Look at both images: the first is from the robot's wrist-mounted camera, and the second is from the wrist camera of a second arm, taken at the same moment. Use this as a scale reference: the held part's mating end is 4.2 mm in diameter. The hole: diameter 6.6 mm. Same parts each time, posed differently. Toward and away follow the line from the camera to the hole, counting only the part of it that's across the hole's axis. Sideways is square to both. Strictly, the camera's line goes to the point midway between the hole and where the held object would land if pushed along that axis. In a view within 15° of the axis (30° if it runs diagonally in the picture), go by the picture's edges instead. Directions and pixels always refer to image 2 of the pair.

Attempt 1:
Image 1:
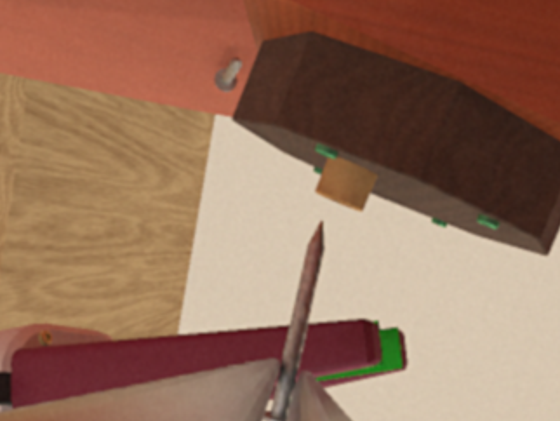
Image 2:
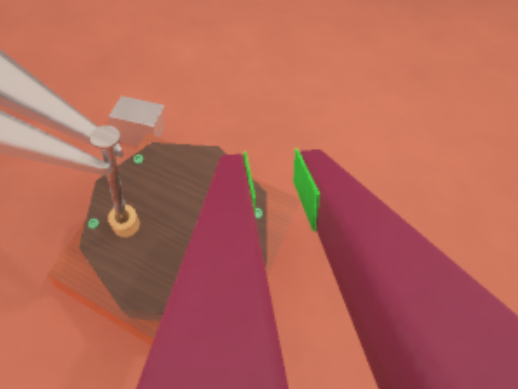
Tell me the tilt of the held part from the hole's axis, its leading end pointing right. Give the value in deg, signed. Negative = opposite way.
-8
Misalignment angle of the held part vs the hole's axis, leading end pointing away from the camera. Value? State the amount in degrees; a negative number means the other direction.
-5
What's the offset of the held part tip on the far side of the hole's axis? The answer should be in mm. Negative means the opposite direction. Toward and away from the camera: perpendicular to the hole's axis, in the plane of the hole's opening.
-3
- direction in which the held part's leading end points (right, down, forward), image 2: [-0.02, 0.62, 0.79]

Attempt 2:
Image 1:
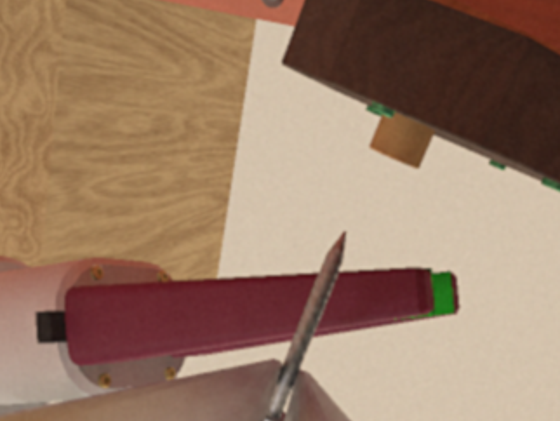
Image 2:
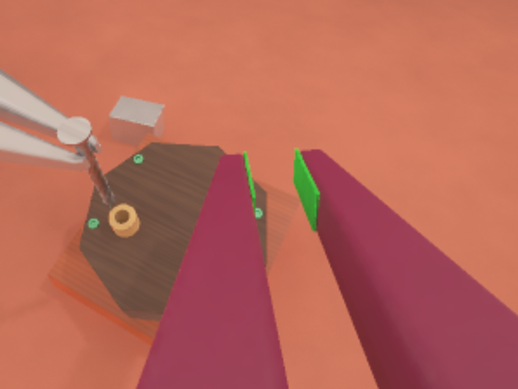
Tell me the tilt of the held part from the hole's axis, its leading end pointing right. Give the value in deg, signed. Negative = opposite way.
-1
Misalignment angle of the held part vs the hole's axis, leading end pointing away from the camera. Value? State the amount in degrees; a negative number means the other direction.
-1
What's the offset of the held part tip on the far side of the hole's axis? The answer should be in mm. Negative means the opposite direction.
-4
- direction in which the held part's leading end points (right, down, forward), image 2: [0.06, 0.51, 0.86]

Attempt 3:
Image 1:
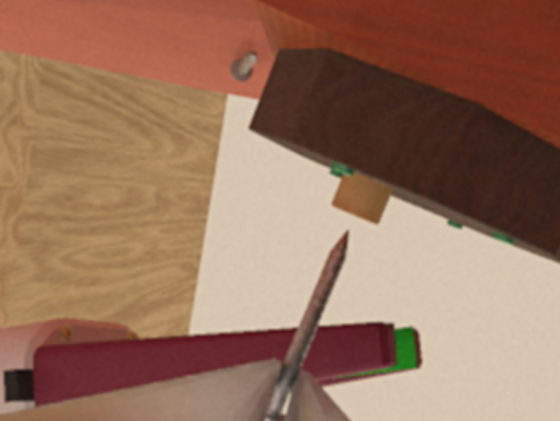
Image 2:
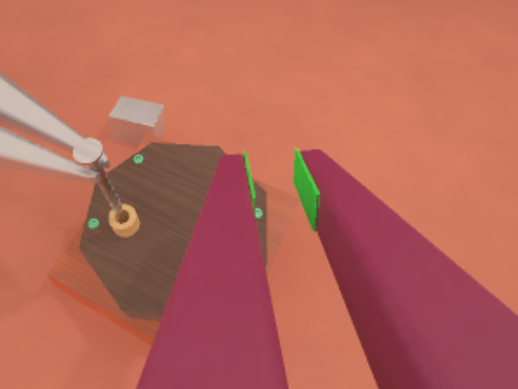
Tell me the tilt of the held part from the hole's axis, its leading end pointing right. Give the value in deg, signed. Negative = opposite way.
0
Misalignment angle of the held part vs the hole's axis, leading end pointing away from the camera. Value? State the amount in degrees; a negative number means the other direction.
0
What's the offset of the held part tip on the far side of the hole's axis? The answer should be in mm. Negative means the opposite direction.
0
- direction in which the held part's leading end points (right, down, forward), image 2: [0.06, 0.49, 0.87]

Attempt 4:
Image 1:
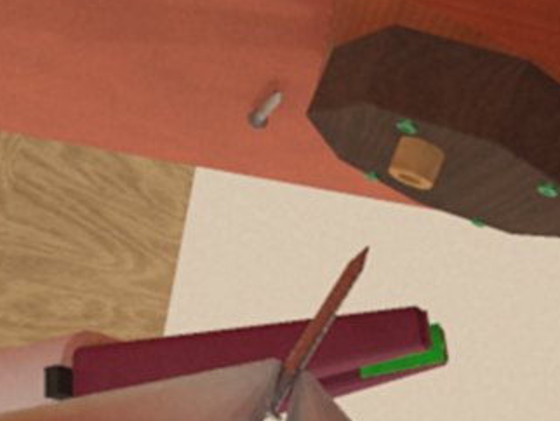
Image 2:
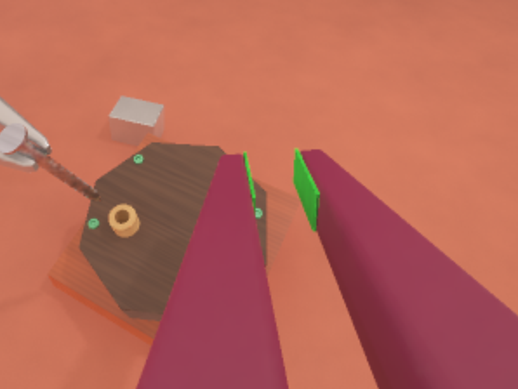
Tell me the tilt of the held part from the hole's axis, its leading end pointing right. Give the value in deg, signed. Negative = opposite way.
+14
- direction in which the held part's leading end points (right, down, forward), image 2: [0.31, 0.41, 0.86]
